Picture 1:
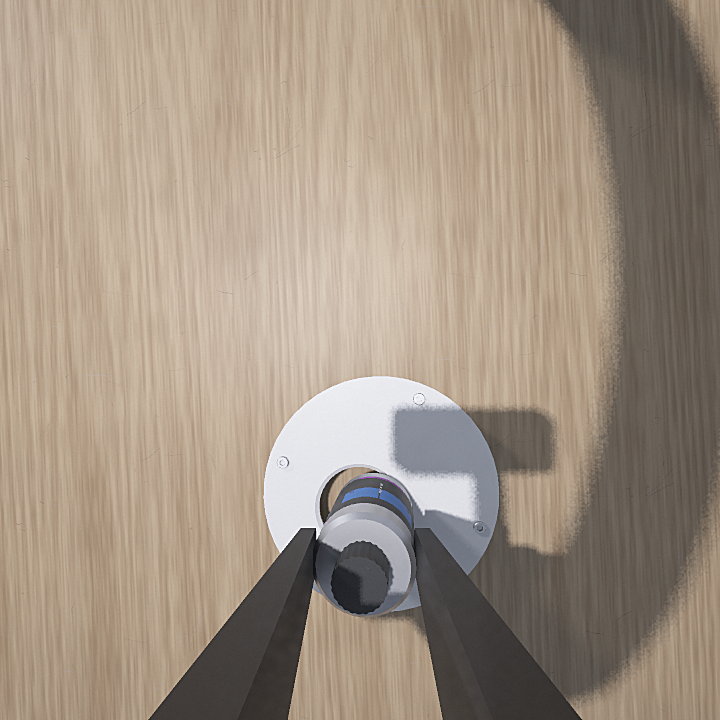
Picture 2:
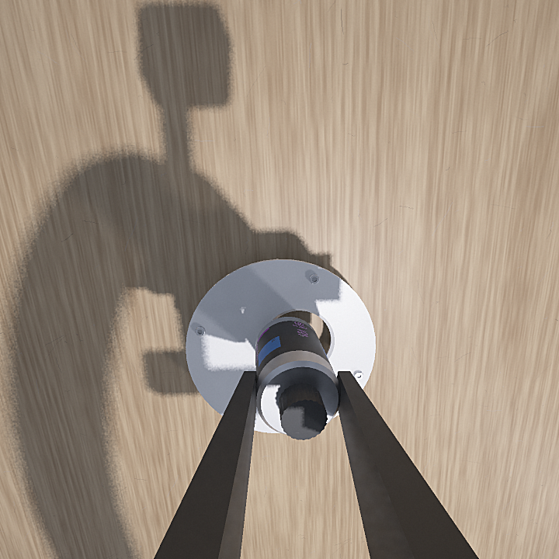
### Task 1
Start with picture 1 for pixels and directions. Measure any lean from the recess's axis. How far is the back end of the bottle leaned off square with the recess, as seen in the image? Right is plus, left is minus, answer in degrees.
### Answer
-4°

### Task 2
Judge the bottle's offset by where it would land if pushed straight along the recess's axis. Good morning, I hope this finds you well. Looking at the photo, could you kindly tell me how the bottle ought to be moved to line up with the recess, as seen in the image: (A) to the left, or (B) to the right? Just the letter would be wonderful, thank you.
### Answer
A
